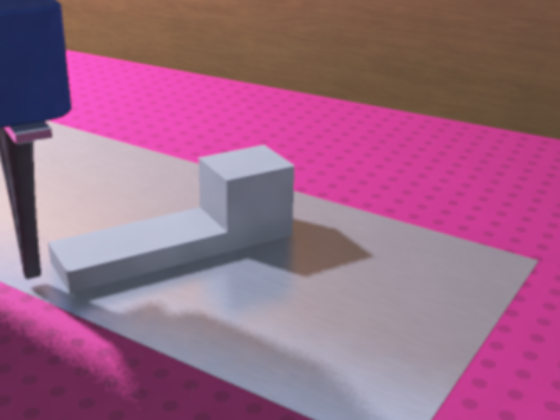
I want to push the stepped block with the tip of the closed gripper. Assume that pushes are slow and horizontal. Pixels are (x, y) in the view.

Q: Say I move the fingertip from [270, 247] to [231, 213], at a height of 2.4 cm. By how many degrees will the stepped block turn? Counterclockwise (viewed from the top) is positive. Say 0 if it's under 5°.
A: 10
